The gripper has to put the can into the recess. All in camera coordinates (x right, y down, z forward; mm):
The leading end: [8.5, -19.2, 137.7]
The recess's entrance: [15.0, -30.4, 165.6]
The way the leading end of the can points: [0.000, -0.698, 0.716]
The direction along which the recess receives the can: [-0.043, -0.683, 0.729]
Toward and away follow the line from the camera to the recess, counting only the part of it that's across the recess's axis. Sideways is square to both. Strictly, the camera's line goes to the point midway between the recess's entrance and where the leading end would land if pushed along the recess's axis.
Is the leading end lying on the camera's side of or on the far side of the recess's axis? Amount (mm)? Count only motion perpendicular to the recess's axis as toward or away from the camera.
Camera's side, 12.2 mm
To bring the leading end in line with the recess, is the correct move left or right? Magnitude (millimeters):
Right, 5.5 mm
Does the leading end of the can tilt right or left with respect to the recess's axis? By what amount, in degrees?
Right, 3°
